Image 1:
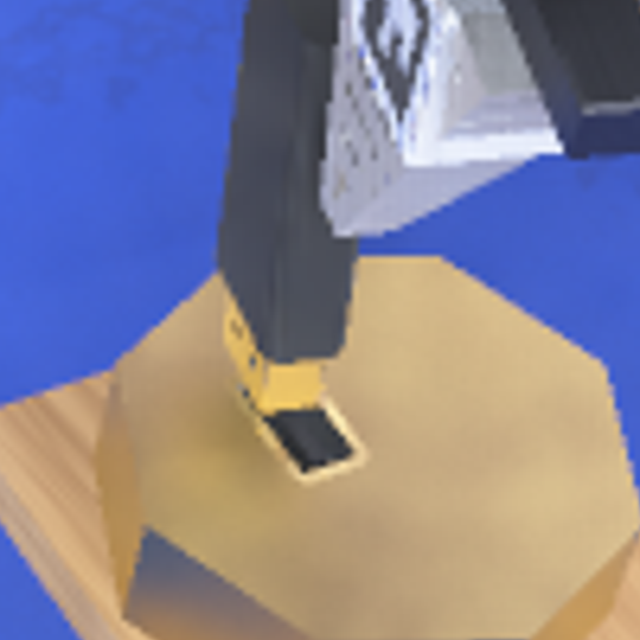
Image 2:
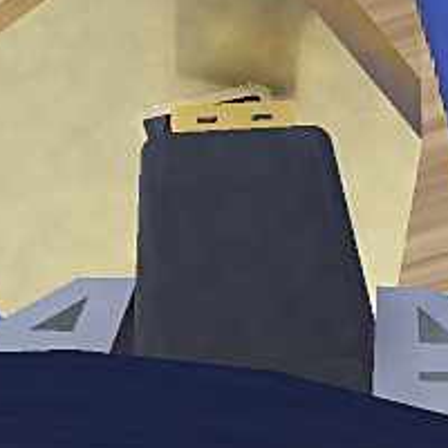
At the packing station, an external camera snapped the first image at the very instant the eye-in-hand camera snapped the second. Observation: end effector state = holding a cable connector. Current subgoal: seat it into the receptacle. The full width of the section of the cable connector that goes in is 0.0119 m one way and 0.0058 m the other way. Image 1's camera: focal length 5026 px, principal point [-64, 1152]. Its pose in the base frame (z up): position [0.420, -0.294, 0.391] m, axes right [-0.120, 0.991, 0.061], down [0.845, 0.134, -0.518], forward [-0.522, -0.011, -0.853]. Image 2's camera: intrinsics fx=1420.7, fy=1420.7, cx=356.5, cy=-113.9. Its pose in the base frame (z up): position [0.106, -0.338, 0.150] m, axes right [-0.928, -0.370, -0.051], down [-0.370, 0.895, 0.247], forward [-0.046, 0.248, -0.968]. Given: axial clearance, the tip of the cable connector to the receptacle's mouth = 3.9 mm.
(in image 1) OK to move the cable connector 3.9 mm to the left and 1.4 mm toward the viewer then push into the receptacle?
Not yet. That move goes the wrong way. Tilt the cable connector's tail end 6° to the right and 7° toward the viewer, pivoting on its leading end. Turn it 15° anticlockwise, as seen from its tail end. Move the cable connector 3.9 mm to the right and 1.4 mm toward the viewer. Then push it straight in.
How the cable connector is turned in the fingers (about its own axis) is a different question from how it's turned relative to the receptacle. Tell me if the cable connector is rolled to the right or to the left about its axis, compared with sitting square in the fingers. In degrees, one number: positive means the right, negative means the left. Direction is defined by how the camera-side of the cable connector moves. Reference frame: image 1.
+1
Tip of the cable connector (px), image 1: [269, 371]
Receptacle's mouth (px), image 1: [297, 420]
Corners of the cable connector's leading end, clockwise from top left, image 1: [221, 336], [279, 329], [317, 407], [259, 415]
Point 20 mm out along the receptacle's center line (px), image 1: [339, 275]
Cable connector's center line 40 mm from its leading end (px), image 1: [316, 24]
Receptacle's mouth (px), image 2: [208, 133]
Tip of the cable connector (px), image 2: [233, 128]
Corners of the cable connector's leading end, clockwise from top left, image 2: [171, 105], [293, 98], [294, 152], [173, 158]
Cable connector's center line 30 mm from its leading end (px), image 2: [250, 300]
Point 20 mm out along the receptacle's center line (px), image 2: [180, 244]
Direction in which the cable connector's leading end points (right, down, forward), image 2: [-0.13, -0.29, 0.95]
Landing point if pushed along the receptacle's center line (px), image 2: [237, 110]
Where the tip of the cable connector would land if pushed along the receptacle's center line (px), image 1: [261, 399]
